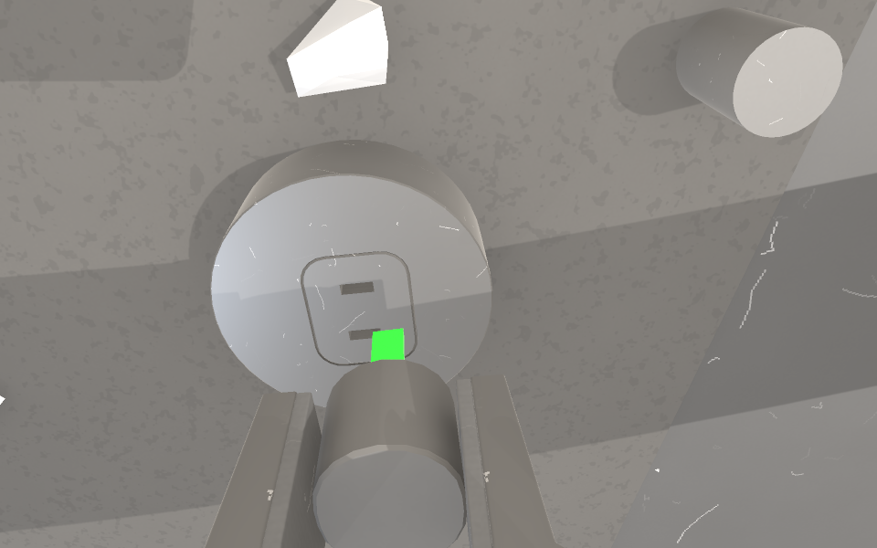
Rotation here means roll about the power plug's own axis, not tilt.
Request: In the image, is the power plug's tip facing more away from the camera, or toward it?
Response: Away
